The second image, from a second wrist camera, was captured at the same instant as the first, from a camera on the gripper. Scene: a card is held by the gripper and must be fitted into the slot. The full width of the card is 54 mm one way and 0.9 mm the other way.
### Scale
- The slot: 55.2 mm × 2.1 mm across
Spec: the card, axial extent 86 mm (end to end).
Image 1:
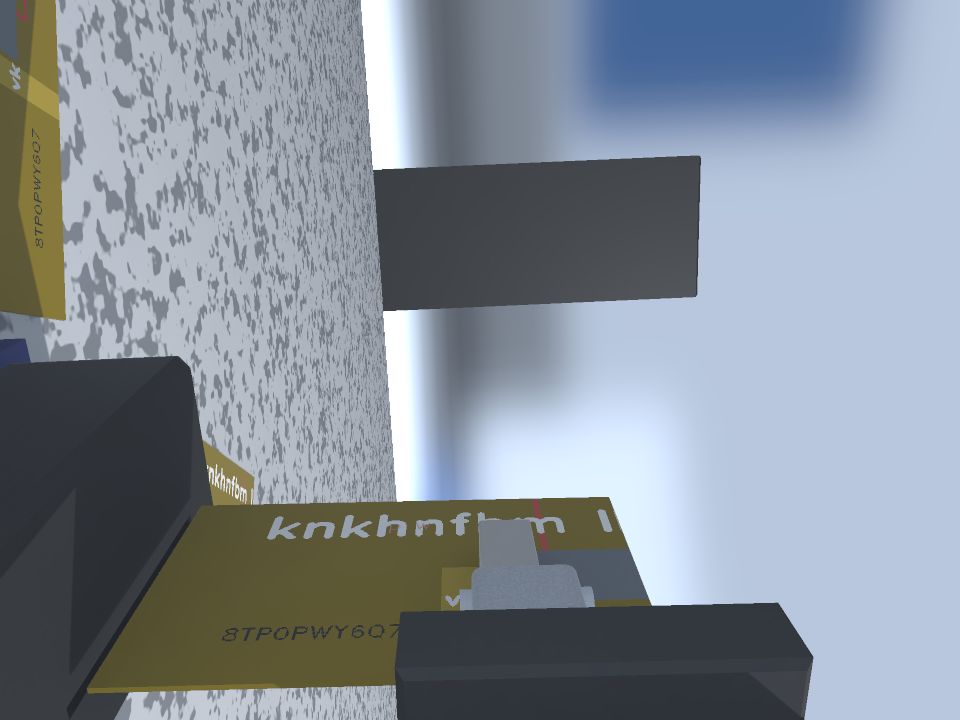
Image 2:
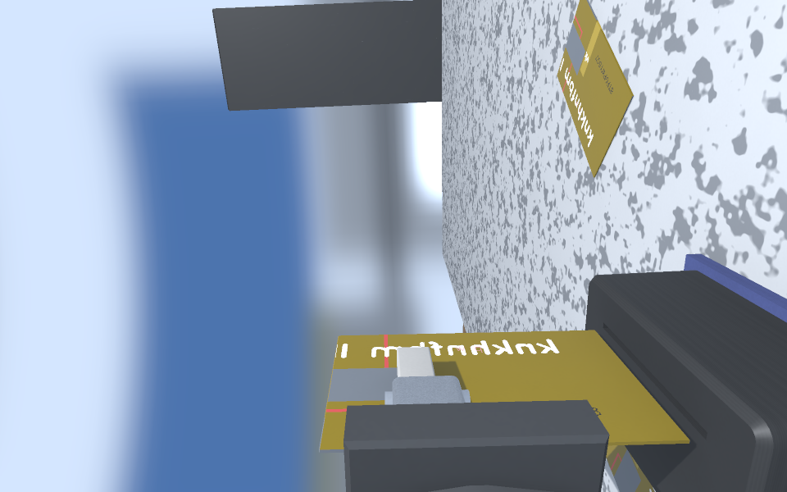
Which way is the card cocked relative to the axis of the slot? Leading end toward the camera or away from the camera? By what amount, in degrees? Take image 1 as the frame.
toward, 1 degree

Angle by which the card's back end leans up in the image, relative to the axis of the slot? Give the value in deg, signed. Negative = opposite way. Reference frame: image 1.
-1

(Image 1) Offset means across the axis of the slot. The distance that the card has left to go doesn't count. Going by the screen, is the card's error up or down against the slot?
The error is up on the screen.

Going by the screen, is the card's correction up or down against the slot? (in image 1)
The correction is down on the screen.

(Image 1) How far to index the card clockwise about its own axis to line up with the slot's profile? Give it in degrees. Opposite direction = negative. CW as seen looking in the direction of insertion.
0
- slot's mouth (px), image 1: [141, 597]
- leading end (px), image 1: [154, 582]
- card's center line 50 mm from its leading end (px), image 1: [436, 575]
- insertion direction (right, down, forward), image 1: [-1.00, 0.05, -0.01]
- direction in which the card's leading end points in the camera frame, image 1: [-1.00, 0.02, -0.02]
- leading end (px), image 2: [634, 376]
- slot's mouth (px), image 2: [645, 370]
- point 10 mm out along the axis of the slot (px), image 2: [609, 372]
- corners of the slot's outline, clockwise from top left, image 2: [604, 322], [706, 431], [705, 439], [603, 328]
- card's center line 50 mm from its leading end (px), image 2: [458, 380]
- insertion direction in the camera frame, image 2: [1.00, -0.05, 0.01]
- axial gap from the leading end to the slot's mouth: 2 mm
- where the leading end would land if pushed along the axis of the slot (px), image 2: [642, 376]
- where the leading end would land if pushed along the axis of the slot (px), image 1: [140, 582]

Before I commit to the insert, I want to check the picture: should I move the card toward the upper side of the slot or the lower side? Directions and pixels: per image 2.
Move it toward the upper side in the picture.

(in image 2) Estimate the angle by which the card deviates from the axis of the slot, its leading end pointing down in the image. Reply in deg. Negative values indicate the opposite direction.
1

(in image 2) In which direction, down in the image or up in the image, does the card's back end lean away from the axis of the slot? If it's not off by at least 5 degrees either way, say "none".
none
